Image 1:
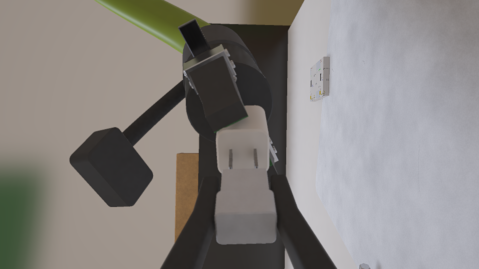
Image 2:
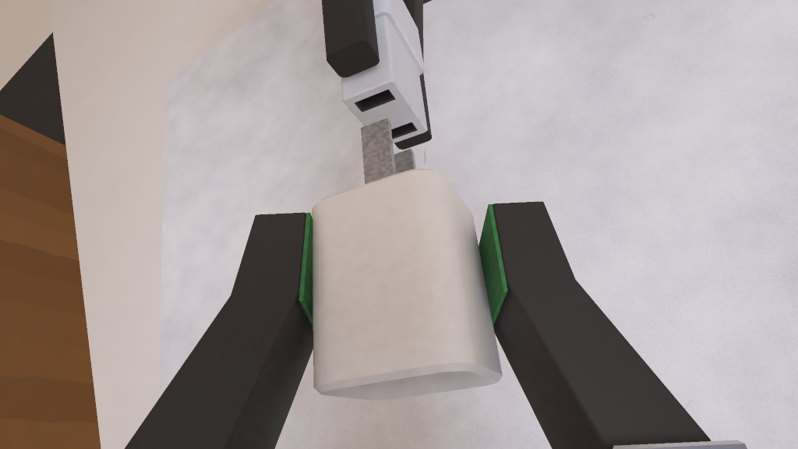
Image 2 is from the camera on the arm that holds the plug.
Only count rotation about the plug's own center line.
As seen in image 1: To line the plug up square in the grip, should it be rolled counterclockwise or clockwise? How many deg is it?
Counterclockwise, 23°
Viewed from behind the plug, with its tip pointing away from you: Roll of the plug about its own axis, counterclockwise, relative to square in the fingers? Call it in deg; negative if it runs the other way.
23
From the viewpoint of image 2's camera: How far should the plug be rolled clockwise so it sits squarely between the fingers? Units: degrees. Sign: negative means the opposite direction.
23
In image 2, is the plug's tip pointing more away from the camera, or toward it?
Away
